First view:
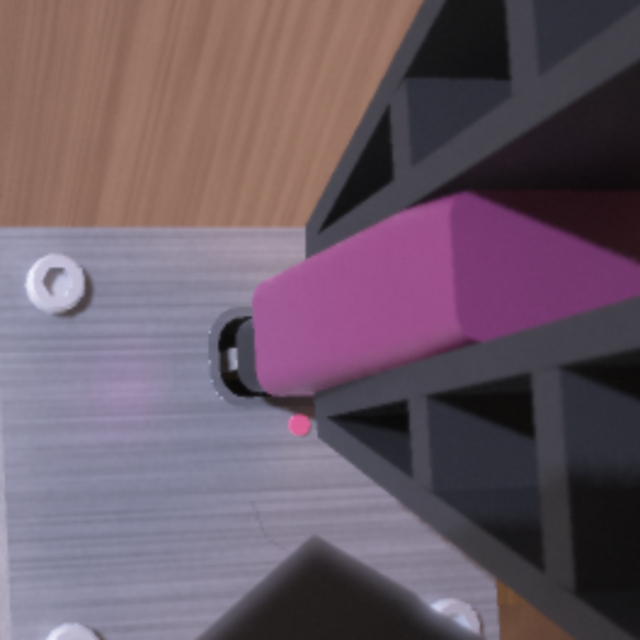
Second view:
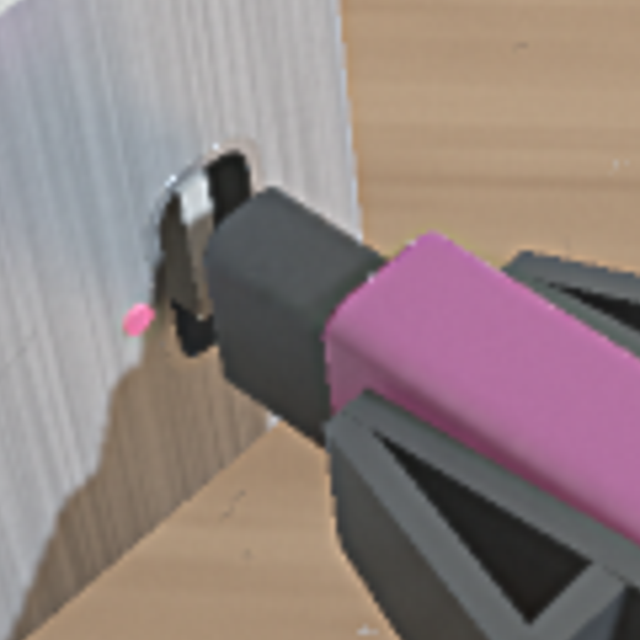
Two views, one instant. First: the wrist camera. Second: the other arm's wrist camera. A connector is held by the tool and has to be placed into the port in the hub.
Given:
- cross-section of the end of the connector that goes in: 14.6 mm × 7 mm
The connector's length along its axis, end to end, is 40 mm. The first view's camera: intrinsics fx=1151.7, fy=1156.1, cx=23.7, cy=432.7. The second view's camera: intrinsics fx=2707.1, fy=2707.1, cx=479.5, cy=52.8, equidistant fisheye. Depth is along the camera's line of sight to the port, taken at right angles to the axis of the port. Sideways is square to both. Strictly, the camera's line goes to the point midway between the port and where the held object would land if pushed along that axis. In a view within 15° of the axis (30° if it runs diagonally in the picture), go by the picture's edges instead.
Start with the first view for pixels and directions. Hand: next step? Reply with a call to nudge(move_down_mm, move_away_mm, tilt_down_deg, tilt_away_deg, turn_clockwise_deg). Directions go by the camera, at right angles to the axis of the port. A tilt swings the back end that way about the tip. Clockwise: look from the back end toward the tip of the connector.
nudge(-0.2, 0.2, 0, 0, 0)
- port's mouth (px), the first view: (294, 356)
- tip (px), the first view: (309, 354)
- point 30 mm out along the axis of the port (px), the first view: (467, 301)
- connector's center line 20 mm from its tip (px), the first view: (419, 319)
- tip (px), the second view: (250, 285)
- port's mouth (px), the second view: (212, 255)
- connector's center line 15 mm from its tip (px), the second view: (432, 409)
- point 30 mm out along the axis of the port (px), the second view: (585, 507)
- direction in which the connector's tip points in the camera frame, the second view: [-0.75, -0.44, 0.49]
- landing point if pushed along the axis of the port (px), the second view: (209, 257)
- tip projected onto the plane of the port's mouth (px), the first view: (293, 358)
